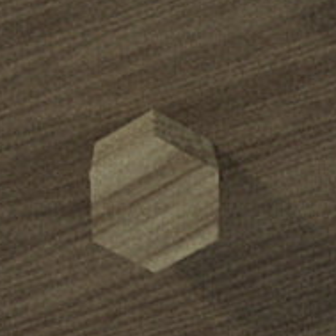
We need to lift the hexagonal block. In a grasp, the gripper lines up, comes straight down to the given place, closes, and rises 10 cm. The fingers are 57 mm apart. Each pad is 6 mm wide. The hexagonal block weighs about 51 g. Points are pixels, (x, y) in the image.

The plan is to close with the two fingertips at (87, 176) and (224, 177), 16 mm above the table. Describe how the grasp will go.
It's held firmly, and lifts cleanly.
